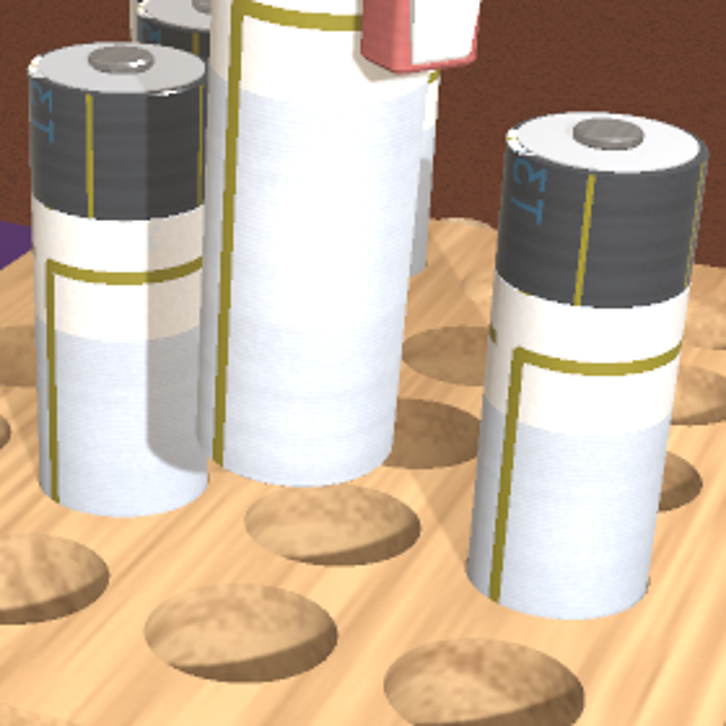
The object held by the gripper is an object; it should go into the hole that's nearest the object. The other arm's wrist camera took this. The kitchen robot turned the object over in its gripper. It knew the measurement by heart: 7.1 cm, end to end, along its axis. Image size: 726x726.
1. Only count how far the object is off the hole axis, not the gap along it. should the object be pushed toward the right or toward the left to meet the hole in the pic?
toward the left
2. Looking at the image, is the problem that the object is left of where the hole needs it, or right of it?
It's right of it.
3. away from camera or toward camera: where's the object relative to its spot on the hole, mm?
away from camera, 3.7 mm
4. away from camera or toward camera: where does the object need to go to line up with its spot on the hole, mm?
toward camera, 3.7 mm
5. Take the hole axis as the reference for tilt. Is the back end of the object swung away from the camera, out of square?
No
